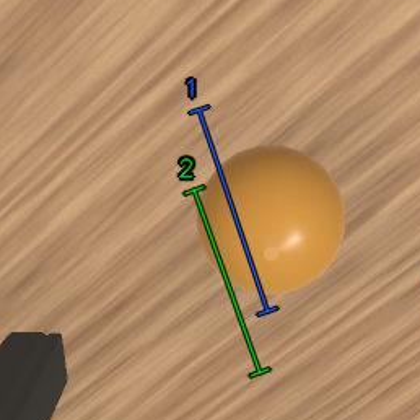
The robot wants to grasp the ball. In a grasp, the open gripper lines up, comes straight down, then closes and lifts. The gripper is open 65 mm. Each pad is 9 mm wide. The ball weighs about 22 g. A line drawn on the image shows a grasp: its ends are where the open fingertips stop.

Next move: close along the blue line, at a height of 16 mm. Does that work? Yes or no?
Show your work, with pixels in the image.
Open fingertips: [199, 109] and [267, 311]
Way in: clear.
The fingers overlap it by 24 mm from their tips.
Width at the pads: 39 mm
Once gripped, the pads press on it about 20° from head-on.
Weight: about 22 g
Center of mass: [270, 219], 10 mm horizontally from the middle of where it's gripped
The pads can hold that.
Answer: Yes
